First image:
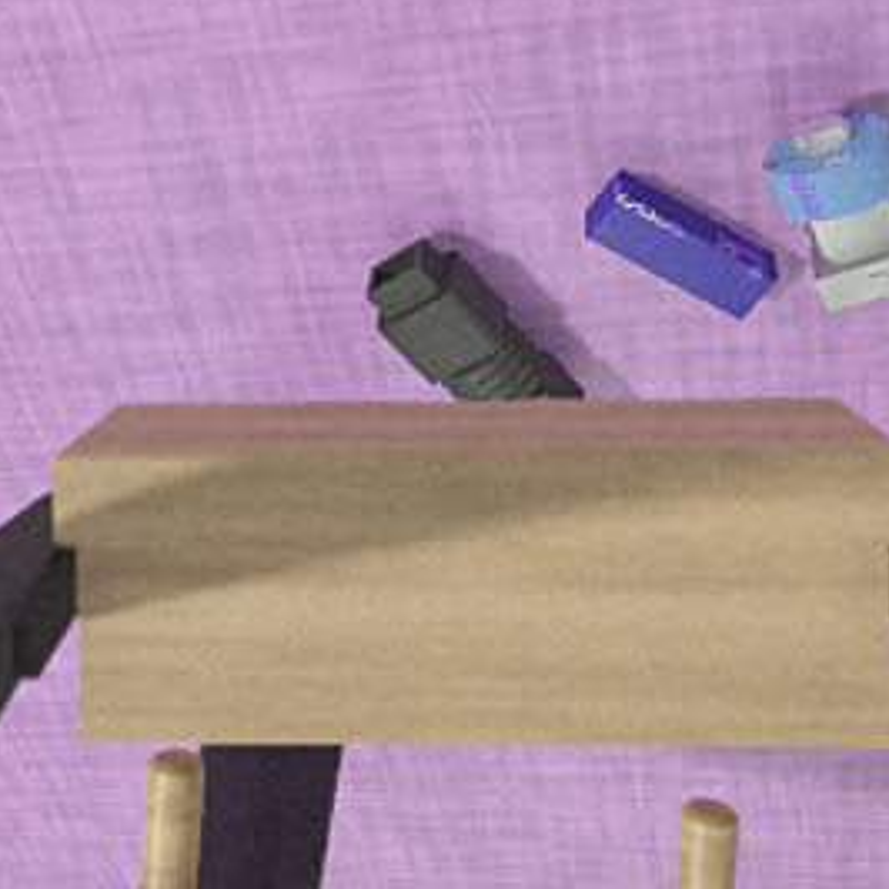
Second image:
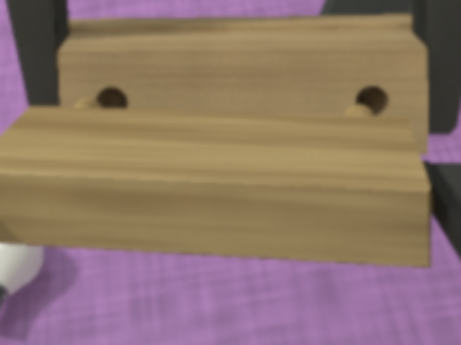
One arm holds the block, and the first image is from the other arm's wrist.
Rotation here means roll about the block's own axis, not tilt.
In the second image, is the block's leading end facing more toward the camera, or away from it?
away
